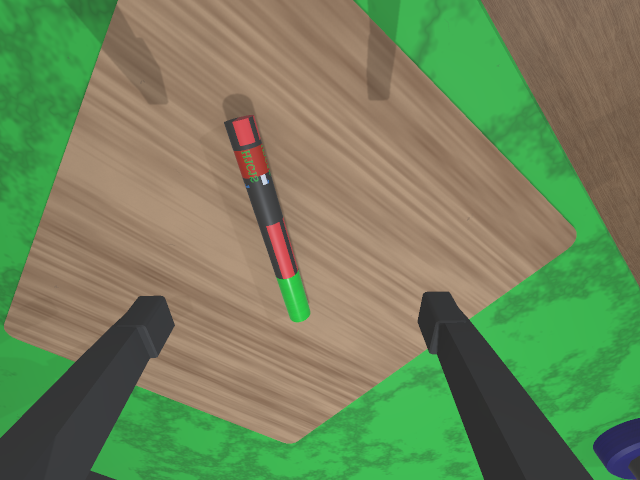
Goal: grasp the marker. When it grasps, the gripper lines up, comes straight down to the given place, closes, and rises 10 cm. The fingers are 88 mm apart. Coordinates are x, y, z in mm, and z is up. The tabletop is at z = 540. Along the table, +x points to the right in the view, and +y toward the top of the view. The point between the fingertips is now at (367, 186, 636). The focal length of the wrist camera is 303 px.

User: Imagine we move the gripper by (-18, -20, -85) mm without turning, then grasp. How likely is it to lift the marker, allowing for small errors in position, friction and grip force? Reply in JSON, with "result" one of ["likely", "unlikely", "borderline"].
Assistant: {"result": "borderline"}

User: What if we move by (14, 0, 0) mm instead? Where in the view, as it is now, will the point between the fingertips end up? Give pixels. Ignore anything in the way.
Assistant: (333, 309)

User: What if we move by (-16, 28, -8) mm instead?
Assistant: (245, 228)

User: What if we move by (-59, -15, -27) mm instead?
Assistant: (171, 292)

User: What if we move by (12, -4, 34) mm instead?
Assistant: (332, 409)
